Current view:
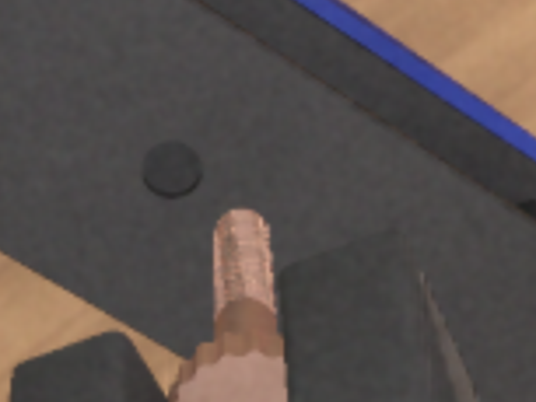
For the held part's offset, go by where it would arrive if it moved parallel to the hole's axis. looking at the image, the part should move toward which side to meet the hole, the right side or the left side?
the left side
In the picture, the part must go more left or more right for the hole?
More left
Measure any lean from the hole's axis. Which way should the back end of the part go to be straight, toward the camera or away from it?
Away from the camera, by 2°.
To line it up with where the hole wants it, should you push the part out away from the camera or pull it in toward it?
Pull in
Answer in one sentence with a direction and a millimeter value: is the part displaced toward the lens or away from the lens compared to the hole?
It is displaced 3.5 mm away from the lens.
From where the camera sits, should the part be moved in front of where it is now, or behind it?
in front
